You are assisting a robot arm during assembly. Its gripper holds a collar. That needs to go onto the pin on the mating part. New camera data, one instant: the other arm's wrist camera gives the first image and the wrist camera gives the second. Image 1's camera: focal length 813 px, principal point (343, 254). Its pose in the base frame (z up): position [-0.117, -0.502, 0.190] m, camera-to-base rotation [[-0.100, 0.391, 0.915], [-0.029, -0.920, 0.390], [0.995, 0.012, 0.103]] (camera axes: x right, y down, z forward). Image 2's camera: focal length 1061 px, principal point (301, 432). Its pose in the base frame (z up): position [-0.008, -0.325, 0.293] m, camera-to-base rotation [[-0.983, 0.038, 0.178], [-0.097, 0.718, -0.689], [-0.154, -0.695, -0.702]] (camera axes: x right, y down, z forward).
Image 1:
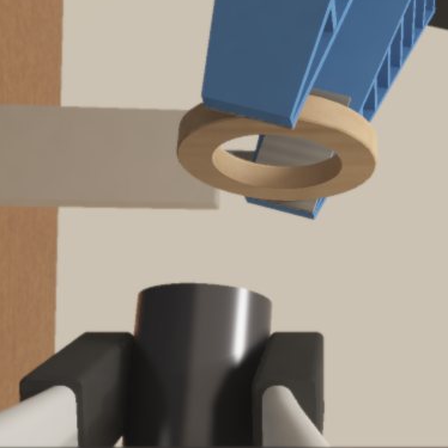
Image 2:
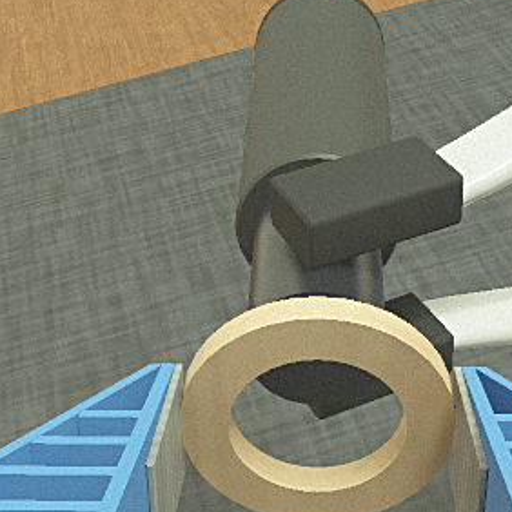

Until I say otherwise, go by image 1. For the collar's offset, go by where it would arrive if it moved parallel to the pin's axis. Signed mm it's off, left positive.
-11 mm
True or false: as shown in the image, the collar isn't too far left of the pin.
True
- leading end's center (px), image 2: (317, 405)
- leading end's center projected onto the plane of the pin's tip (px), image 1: (269, 301)
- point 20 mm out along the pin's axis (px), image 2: (314, 434)
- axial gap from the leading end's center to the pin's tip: 26 mm
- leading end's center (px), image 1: (277, 163)
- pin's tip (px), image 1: (205, 301)
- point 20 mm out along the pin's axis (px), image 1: (214, 196)
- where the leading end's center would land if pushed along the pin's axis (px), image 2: (318, 293)
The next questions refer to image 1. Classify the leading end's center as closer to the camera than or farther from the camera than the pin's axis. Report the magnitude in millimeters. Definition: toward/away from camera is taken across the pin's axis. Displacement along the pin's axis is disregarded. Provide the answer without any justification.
closer, 3 mm
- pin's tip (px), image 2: (315, 350)
